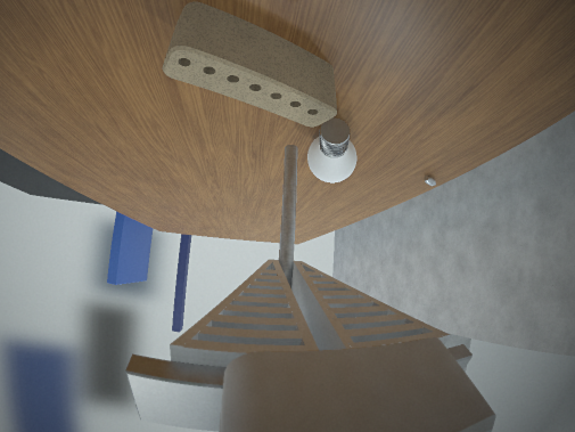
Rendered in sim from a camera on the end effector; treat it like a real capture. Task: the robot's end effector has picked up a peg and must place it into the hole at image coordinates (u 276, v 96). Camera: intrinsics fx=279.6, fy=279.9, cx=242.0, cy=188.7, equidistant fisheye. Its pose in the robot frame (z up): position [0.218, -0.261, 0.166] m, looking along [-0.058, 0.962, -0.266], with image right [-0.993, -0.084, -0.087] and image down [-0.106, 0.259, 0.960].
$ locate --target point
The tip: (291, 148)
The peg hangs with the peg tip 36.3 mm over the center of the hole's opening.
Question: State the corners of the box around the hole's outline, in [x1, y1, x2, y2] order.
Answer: [270, 92, 282, 99]
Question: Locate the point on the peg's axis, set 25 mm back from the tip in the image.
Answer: (289, 194)
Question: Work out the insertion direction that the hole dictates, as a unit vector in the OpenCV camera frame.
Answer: [0.09, -0.96, 0.27]
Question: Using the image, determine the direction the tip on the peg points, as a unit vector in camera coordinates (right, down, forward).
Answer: [0.10, -0.92, 0.38]
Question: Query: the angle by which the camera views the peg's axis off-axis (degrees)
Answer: 58
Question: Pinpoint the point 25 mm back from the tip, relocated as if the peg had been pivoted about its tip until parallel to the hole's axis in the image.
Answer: (289, 197)
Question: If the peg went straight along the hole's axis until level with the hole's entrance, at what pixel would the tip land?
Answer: (292, 88)
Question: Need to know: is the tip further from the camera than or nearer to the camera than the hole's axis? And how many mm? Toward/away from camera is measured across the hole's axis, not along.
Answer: 7.9 mm nearer
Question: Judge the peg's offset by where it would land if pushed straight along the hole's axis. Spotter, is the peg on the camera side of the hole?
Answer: Yes
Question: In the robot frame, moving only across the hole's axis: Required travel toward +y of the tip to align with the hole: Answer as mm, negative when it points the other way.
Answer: 9.5
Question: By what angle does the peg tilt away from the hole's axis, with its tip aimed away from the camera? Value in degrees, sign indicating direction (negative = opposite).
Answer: 7
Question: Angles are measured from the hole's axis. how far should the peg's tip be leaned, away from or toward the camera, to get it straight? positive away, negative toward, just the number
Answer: -7°
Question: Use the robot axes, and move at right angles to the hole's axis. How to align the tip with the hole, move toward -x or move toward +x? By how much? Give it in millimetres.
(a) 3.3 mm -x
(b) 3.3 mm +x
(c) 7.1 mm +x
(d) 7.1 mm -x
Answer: c
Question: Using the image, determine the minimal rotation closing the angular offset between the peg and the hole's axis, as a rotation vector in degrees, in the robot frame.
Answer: [-7, -2, 0]
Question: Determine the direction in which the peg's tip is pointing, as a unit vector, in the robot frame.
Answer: [-0.03, 0.12, -0.99]
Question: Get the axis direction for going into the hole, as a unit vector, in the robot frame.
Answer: [0.00, 0.00, -1.00]
